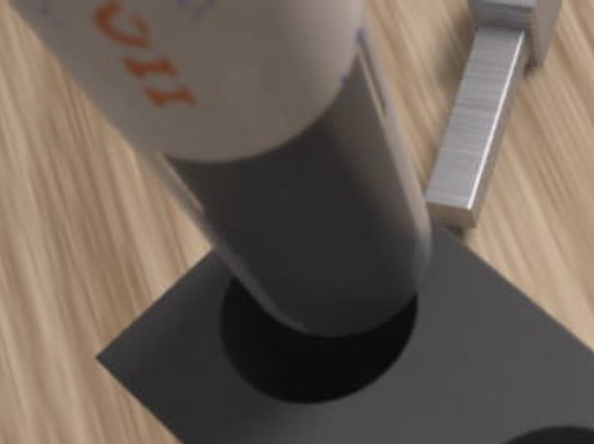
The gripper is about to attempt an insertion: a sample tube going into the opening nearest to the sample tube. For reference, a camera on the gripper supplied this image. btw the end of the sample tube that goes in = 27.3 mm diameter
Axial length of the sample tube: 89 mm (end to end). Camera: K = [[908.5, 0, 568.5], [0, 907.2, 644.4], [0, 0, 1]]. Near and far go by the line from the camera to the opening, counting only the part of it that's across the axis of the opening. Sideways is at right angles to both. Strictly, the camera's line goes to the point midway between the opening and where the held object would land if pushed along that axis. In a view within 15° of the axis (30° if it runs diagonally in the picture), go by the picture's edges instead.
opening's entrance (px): [318, 310]
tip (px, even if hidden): [335, 243]
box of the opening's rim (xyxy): [220, 221, 417, 403]
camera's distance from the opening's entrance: 14.3 cm
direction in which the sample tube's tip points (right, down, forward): [0.00, 0.04, 1.00]
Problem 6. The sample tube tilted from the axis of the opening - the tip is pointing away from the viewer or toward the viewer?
away
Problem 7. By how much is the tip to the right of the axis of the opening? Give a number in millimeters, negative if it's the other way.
6.9
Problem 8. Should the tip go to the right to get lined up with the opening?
no
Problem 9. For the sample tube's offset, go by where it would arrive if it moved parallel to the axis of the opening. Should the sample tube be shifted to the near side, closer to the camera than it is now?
Yes
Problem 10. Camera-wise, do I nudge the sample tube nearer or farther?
nearer
